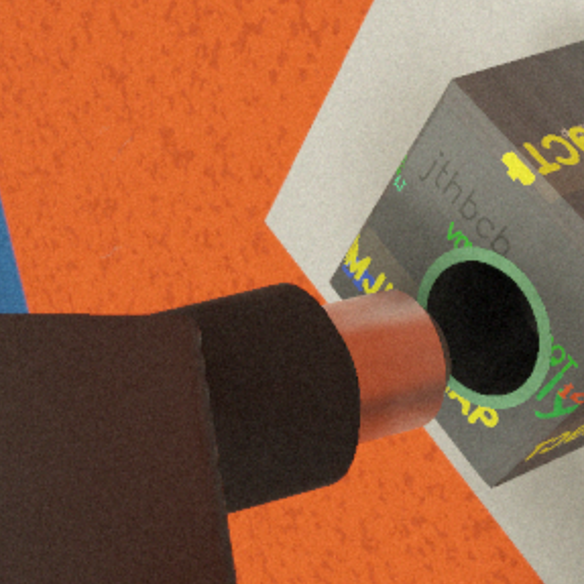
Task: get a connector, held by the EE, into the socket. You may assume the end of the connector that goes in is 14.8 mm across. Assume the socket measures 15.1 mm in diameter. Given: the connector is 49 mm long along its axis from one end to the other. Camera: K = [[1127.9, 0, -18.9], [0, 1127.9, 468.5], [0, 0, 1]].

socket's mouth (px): x=479, y=329
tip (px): x=418, y=354
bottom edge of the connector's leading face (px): x=432, y=401
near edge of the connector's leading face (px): x=446, y=342
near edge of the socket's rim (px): x=532, y=308
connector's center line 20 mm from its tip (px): x=246, y=399
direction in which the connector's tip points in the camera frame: [0.95, -0.25, 0.20]
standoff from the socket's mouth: 8.8 mm
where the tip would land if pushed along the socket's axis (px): x=480, y=330
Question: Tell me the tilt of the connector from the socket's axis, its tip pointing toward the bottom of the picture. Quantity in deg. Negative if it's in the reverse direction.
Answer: +6
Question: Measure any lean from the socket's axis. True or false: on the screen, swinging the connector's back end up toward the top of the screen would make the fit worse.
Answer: True
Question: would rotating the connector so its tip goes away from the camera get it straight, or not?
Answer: yes
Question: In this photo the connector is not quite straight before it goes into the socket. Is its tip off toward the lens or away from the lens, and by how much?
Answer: Toward the lens, 7°
